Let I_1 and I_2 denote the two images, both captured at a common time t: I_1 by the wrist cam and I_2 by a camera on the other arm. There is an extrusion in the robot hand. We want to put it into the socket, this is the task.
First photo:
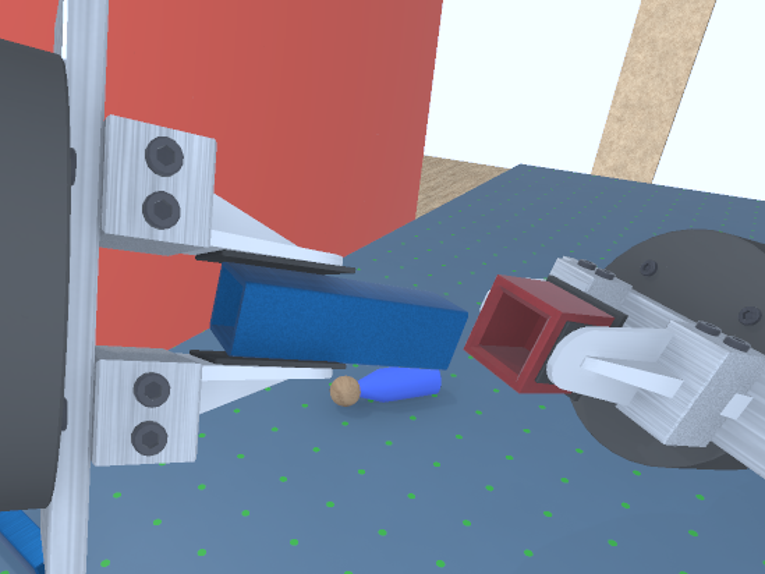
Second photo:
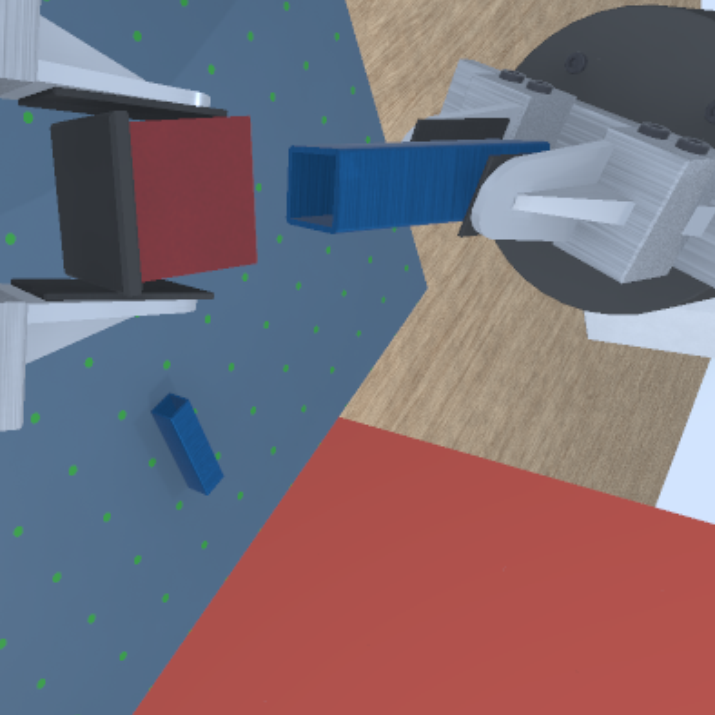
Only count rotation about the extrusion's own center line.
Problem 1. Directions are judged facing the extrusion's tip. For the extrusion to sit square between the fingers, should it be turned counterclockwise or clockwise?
Clockwise

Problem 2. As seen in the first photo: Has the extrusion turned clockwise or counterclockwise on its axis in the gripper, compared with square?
Clockwise
